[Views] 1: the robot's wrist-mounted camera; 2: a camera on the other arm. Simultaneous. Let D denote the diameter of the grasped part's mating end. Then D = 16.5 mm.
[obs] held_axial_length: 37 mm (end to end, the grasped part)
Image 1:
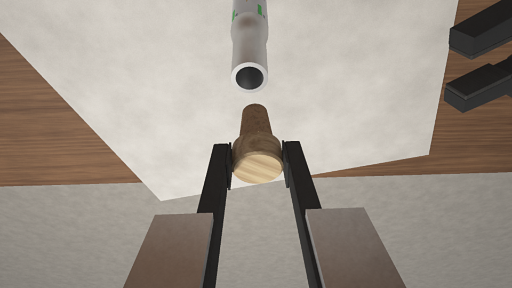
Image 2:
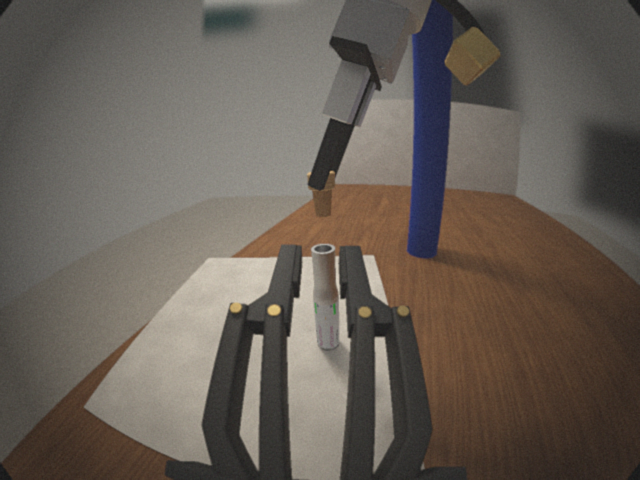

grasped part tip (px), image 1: (254, 113)
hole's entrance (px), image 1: (249, 78)
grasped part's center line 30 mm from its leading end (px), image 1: (257, 157)
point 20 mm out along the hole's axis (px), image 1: (249, 100)
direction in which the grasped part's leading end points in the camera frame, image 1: [-0.04, -0.75, 0.66]
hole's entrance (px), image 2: (323, 248)
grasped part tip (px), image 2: (323, 214)
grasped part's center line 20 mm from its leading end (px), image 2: (322, 192)
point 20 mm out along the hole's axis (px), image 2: (321, 228)
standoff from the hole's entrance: 34.0 mm
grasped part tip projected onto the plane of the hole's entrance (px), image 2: (325, 250)
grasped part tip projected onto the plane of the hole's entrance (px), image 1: (254, 74)

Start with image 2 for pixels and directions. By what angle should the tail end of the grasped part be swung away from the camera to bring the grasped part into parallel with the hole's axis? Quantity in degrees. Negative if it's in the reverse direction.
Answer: +1

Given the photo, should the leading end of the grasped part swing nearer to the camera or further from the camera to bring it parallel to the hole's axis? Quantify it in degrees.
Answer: nearer, 1°

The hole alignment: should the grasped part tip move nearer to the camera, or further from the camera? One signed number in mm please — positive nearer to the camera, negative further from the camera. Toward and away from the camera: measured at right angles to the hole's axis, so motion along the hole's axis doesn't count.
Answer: -3.7

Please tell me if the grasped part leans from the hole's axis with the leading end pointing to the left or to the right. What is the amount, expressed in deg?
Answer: 0°

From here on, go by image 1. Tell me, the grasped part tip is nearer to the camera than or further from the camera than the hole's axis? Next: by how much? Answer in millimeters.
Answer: nearer, 3.2 mm
